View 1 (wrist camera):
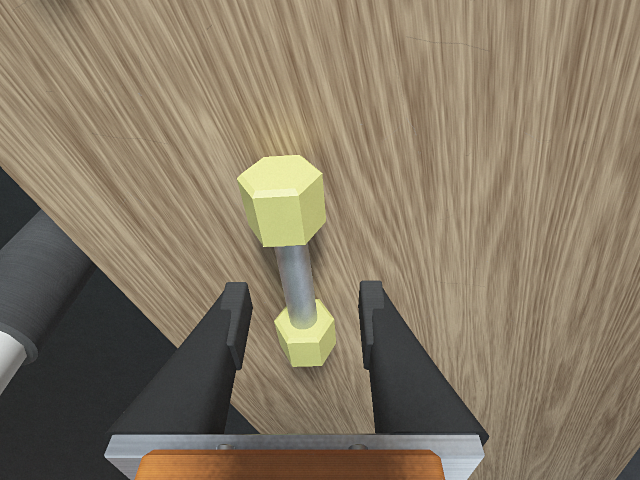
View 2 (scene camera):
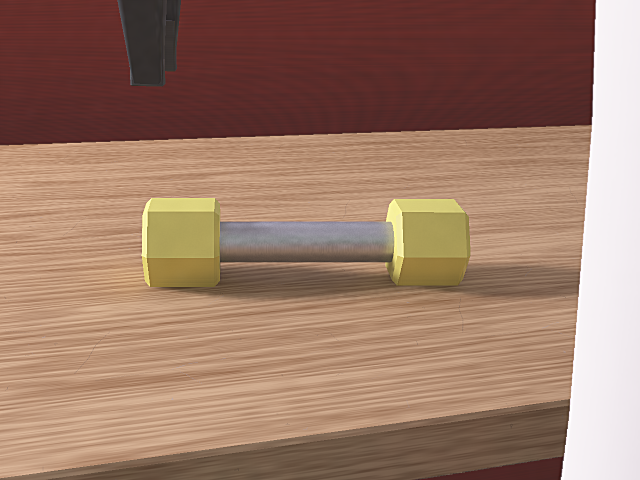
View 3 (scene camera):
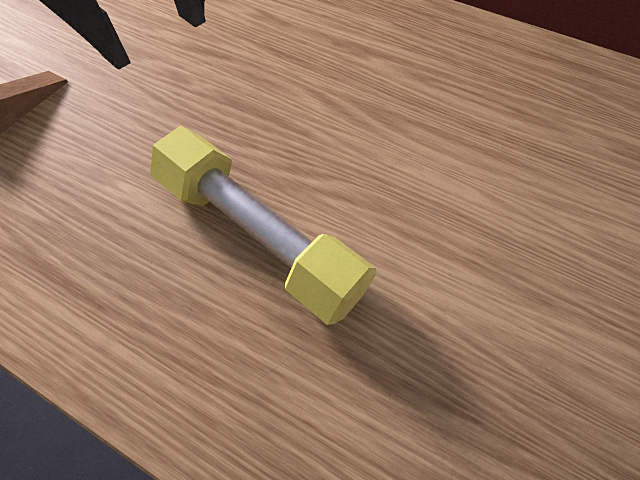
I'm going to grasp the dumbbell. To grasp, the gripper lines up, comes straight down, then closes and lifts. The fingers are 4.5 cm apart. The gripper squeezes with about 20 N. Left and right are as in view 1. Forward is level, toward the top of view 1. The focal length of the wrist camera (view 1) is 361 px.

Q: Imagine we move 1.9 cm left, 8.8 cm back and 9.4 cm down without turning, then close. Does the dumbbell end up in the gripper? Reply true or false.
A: true

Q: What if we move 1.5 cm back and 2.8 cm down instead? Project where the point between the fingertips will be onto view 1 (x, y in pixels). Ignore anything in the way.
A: [307, 270]

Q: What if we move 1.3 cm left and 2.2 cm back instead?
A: [277, 326]

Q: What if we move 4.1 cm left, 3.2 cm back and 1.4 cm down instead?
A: [226, 315]

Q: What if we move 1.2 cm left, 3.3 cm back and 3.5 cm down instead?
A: [286, 285]
